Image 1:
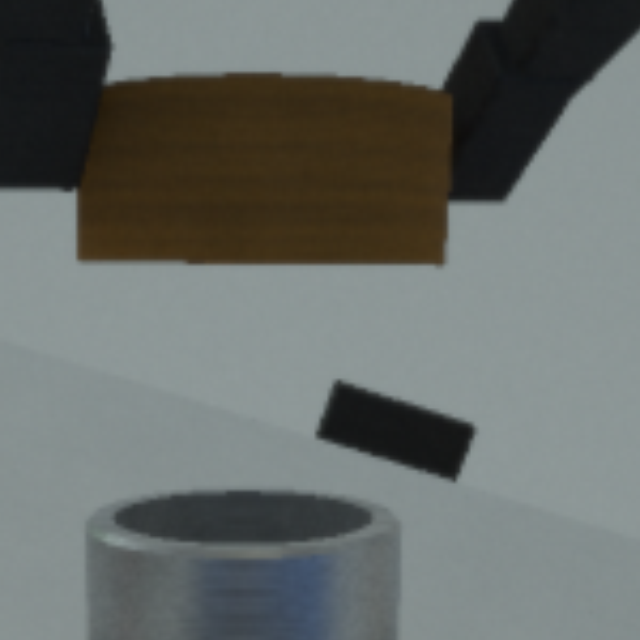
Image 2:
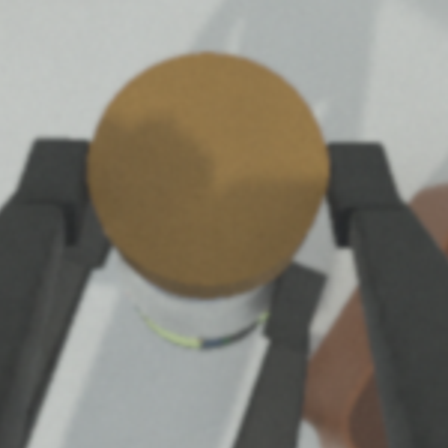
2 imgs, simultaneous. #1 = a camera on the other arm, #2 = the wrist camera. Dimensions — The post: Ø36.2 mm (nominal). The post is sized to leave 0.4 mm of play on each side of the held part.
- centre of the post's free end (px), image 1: (243, 515)
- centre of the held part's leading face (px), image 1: (261, 264)
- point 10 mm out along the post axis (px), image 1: (243, 428)
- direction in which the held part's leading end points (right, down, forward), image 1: [-0.01, 0.98, 0.22]
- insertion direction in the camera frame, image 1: [0.00, 0.97, 0.22]
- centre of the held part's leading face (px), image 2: (207, 188)
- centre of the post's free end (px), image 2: (201, 215)
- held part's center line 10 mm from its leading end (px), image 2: (207, 173)
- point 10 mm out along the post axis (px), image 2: (201, 204)
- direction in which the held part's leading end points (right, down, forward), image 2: [-0.01, 0.39, 0.92]
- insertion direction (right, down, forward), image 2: [0.00, 0.39, 0.92]
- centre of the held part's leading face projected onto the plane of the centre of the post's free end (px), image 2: (208, 223)
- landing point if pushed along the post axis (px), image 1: (260, 517)
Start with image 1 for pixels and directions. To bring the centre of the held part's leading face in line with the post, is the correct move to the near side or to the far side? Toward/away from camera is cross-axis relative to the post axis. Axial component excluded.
far side
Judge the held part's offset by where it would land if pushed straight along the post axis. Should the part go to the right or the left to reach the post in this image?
The left
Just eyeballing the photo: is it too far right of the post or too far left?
It's too far right.
